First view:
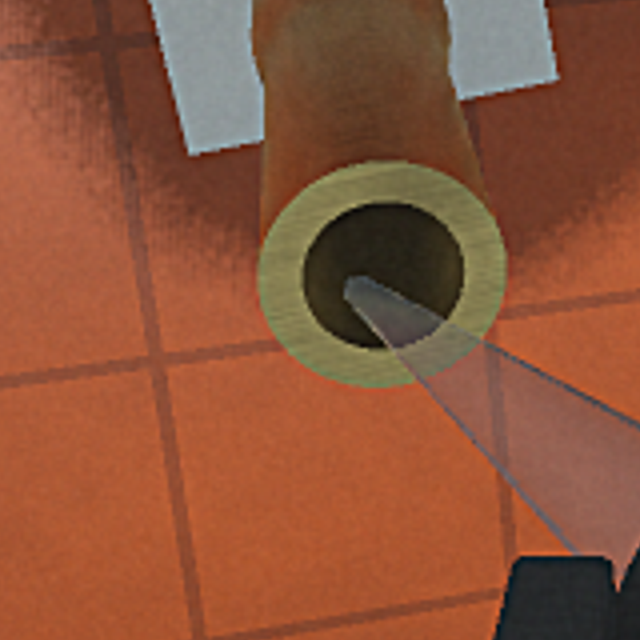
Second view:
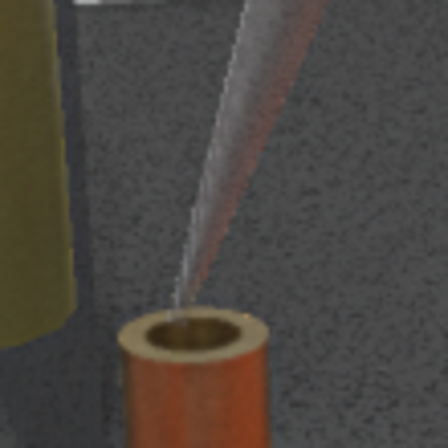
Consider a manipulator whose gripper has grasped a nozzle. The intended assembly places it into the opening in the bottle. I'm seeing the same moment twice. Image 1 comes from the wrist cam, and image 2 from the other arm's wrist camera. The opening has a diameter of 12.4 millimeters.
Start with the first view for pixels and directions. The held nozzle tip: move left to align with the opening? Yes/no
No
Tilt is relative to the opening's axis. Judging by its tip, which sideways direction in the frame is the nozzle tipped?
Left
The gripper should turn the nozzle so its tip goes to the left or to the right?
So the tip goes to the right.
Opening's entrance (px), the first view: (384, 276)
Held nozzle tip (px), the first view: (357, 289)
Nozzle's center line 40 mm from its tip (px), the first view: (629, 503)
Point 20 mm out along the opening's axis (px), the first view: (399, 388)
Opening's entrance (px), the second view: (193, 334)
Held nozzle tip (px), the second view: (176, 321)
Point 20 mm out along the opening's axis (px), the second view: (186, 181)
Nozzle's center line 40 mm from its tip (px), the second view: (280, 17)
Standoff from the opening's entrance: 2 mm
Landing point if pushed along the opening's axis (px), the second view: (176, 335)
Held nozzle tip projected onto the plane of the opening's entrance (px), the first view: (356, 279)
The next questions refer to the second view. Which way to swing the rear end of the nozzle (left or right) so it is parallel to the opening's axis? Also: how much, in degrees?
Left, 21°
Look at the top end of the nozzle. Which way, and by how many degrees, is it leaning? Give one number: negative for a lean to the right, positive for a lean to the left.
-21°
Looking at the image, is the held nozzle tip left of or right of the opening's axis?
Left
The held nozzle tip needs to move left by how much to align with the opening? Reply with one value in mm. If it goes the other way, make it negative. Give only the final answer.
-2
